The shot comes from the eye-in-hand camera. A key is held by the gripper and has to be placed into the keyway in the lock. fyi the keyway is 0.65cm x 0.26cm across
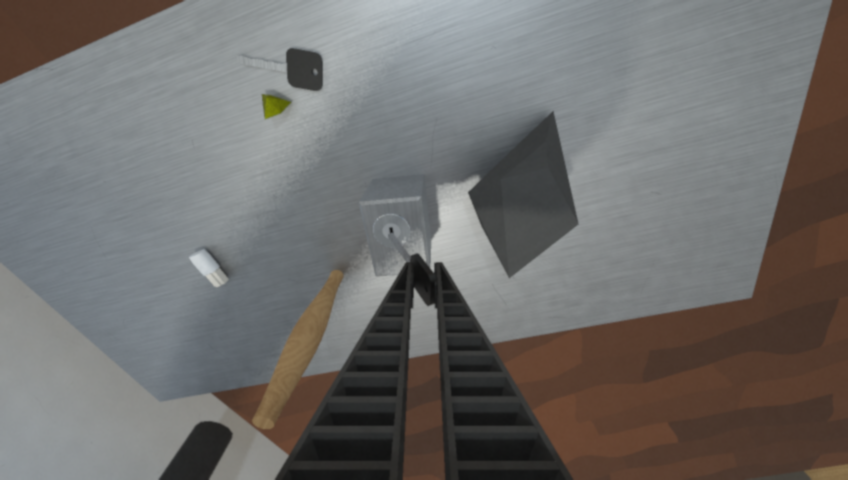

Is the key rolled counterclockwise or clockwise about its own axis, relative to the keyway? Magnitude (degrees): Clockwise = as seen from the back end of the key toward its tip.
Can't tell exactly from this view: somewhere between 10° clockwise and 19° counterclockwise. I'd look again from closer, or from another side.
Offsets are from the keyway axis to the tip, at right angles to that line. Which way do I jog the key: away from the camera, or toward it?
away
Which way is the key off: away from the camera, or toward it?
toward
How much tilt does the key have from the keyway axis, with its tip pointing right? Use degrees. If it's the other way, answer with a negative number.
-32
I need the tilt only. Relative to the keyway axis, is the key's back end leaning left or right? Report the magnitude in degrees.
Right, 32°
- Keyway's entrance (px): (391, 231)
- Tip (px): (389, 234)
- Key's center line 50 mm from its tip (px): (426, 285)
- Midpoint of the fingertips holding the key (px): (423, 274)
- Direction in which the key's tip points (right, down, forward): [-0.47, -0.55, 0.69]
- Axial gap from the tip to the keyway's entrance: 9.8 mm
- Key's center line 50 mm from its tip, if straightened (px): (375, 281)
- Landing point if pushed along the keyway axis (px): (391, 228)
